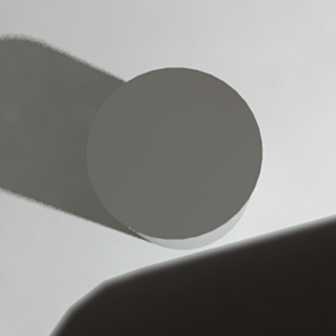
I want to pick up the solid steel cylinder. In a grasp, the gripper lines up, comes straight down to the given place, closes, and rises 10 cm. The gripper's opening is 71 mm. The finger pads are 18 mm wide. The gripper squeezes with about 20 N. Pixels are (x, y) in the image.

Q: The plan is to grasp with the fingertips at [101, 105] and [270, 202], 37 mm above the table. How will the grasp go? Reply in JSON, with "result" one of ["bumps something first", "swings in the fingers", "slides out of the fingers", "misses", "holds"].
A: {"result": "holds"}
